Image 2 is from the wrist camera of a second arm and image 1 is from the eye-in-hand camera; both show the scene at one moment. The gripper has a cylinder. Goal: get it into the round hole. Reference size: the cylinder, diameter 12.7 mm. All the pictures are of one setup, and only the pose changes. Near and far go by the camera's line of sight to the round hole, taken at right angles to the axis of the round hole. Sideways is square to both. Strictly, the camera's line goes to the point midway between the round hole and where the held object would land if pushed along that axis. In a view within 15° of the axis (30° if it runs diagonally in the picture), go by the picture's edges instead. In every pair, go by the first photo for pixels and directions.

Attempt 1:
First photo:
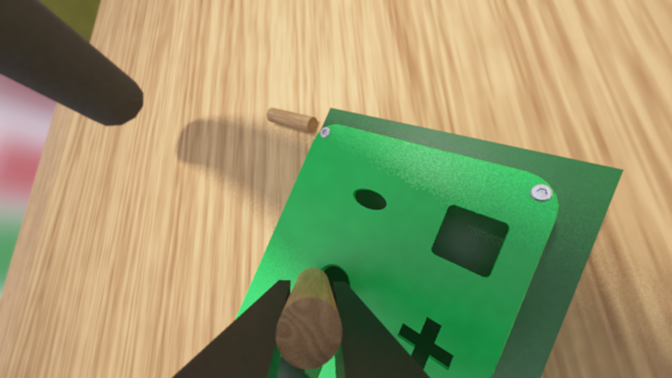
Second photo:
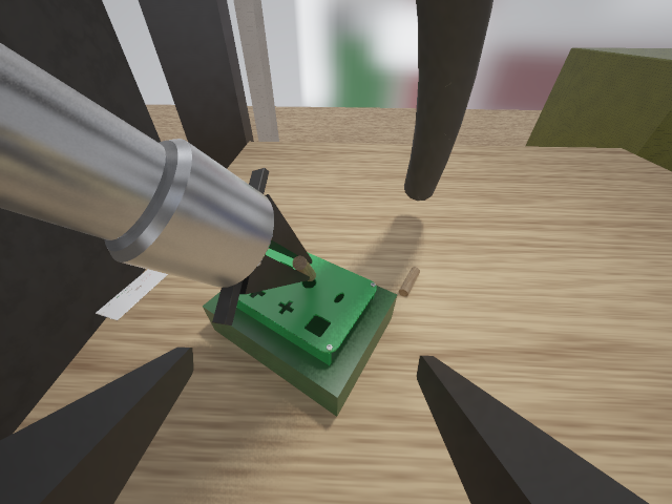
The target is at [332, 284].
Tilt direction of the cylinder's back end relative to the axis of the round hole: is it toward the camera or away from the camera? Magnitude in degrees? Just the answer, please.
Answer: 29.5° toward
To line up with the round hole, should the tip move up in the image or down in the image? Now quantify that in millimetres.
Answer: 1.7 mm down
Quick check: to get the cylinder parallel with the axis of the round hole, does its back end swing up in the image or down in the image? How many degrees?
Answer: 10.5° up
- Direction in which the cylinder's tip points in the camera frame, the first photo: [-0.08, 0.19, 0.98]

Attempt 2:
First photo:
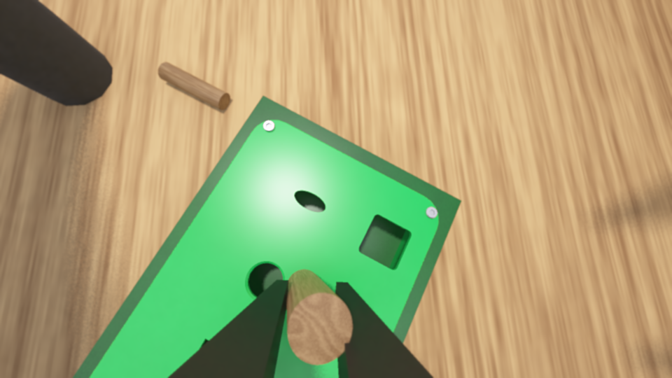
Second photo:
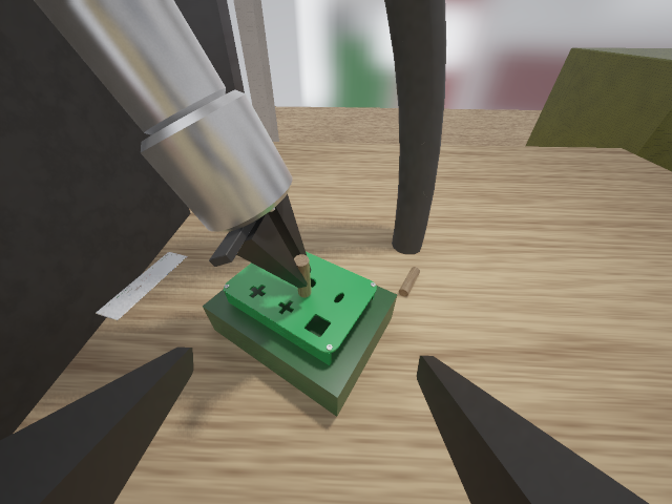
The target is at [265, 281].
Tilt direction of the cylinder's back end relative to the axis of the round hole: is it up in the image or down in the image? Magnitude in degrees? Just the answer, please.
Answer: 1.6° up
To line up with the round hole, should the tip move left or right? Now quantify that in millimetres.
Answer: 14.9 mm left
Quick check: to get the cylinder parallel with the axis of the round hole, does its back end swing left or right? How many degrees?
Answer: 6.8° left
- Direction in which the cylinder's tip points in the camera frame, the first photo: [-0.20, 0.22, 0.96]
